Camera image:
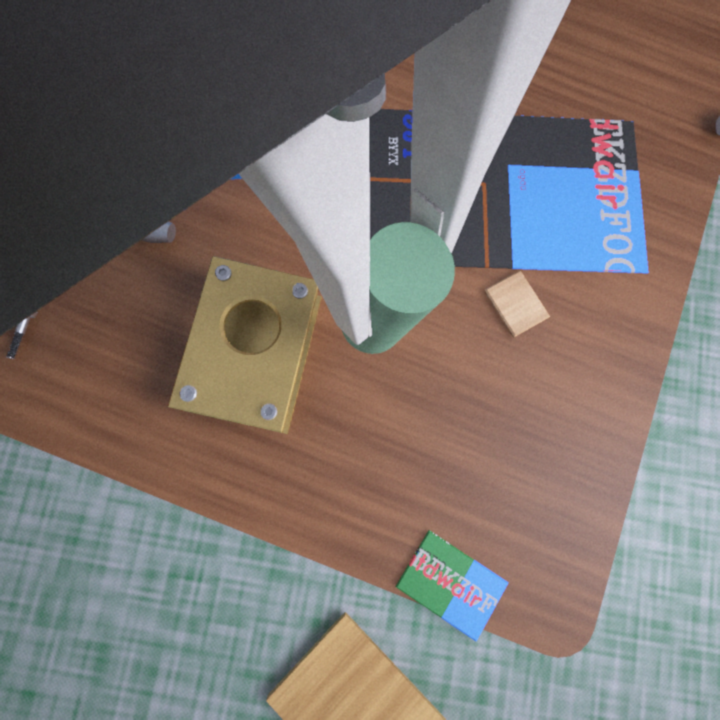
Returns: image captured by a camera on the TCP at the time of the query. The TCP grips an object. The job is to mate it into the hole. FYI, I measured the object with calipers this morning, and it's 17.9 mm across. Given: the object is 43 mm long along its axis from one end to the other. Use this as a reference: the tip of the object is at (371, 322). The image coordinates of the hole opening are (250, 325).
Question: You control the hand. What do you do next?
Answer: Tilt the object's back end 4.6° left, pivoting on its tip. Shift the object 38 mm left and 5 mm toward the top of the picture. Then guide it straight in.

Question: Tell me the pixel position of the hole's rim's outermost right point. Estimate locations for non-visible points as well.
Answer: (278, 325)

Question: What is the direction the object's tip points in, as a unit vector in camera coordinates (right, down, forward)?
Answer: [-0.13, 0.13, 0.98]

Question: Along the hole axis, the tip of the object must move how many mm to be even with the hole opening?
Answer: 21 mm

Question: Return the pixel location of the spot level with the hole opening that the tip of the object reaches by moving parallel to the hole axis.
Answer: (366, 340)

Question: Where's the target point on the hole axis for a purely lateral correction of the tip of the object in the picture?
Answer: (236, 304)
